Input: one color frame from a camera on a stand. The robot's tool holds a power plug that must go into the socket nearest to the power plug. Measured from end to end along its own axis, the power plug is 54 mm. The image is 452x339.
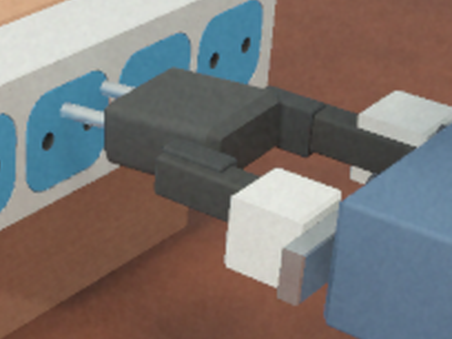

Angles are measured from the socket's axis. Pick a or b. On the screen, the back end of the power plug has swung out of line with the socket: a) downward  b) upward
b
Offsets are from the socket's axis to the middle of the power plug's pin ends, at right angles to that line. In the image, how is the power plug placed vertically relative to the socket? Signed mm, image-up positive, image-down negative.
+10 mm
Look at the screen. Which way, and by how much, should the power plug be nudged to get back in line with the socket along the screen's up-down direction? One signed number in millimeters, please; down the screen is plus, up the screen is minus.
+10 mm
